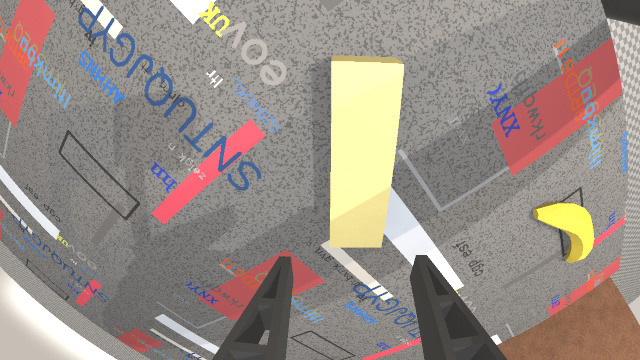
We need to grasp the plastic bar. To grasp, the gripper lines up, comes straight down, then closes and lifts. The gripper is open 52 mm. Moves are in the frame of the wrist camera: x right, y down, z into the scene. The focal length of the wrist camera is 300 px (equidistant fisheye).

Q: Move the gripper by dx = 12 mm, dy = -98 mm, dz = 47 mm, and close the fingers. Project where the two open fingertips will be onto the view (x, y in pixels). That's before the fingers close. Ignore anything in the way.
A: [319, 79] and [405, 80]

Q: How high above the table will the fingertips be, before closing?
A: 6 mm

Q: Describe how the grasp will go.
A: It's held firmly, and lifts cleanly.

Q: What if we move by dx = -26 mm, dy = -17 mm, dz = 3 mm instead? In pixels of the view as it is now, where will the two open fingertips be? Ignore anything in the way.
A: [233, 227] and [353, 229]

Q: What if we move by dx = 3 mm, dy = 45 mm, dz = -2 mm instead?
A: [300, 358] and [411, 355]
